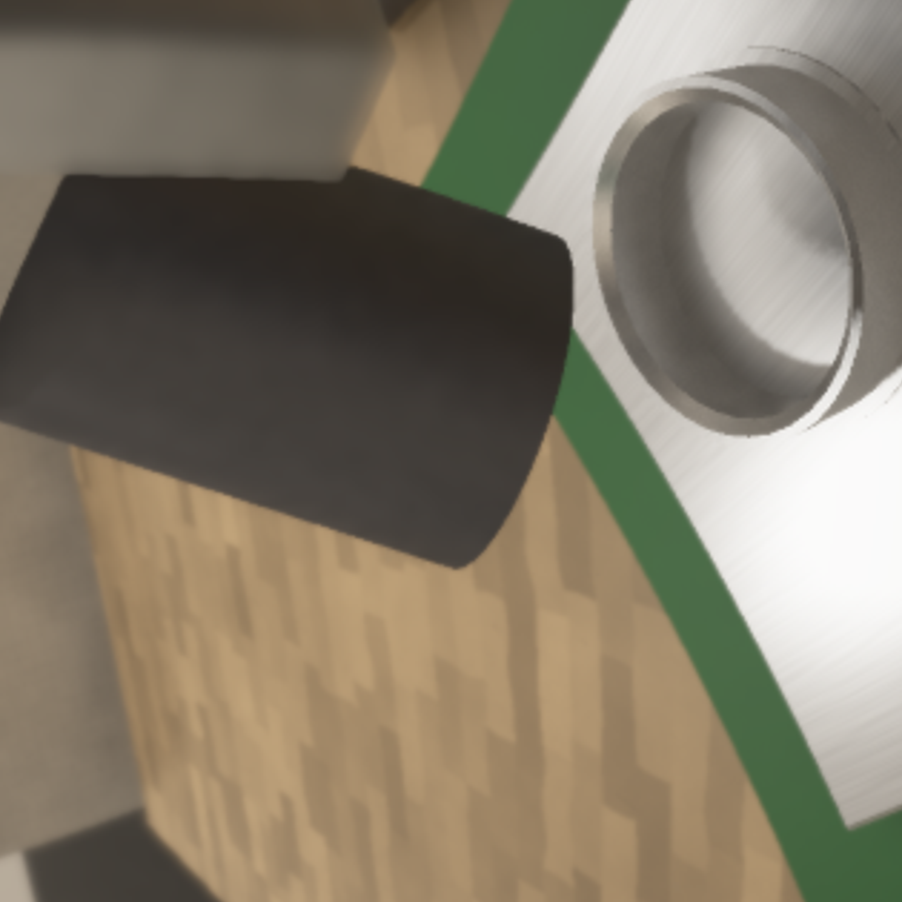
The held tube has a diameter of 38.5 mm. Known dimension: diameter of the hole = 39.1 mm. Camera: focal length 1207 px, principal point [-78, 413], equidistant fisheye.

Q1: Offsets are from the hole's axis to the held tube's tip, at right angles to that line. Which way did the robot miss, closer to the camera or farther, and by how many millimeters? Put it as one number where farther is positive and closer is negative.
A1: +7.7 mm
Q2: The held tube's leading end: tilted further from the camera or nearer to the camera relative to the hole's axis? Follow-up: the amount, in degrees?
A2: nearer, 20°
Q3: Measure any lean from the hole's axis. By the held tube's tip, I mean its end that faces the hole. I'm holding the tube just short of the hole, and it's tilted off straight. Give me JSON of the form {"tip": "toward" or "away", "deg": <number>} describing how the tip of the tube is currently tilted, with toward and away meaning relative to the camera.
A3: {"tip": "toward", "deg": 20}
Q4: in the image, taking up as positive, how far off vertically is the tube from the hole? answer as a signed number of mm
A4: -6.7 mm
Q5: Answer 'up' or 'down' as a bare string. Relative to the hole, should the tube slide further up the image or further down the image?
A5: up
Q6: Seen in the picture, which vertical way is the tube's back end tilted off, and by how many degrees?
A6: Up, 36°
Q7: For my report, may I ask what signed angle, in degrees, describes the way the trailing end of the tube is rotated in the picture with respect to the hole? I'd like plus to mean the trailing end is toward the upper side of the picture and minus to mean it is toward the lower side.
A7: +36°
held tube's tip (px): [502, 401]
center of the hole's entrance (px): [712, 264]
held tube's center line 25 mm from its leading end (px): [293, 331]
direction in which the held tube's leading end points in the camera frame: [0.93, 0.30, -0.19]
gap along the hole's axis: 32.8 mm
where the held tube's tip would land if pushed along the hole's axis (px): [689, 332]
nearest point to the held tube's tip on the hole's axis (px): [524, 328]
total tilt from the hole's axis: 40°
